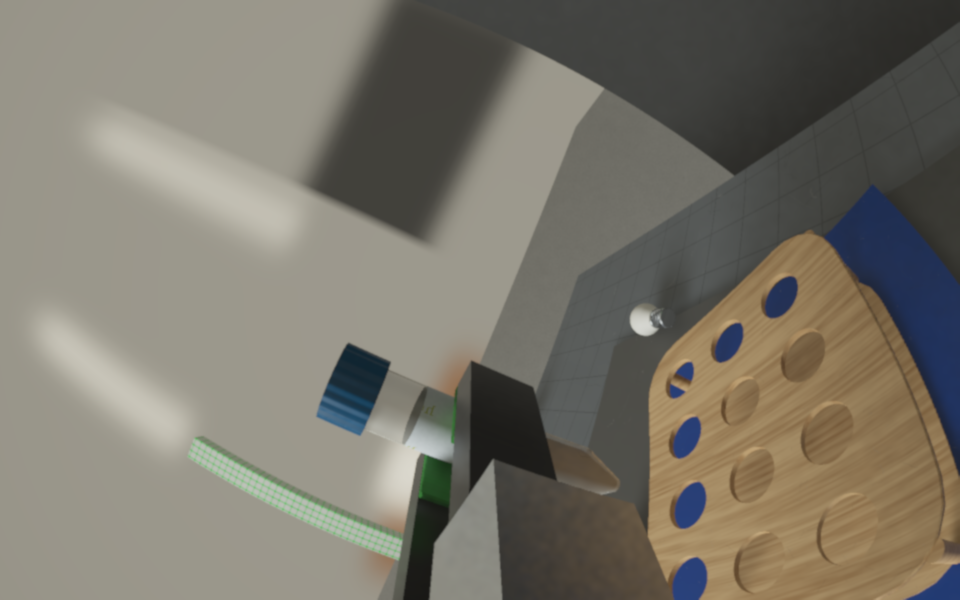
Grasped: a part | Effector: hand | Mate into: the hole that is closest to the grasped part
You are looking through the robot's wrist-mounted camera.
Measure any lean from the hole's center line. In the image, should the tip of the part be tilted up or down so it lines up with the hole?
down
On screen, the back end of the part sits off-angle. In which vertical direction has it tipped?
Down
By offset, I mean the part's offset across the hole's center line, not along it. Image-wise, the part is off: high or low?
Low
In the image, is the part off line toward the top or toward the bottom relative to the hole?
Toward the bottom
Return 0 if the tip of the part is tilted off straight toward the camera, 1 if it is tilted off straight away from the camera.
1
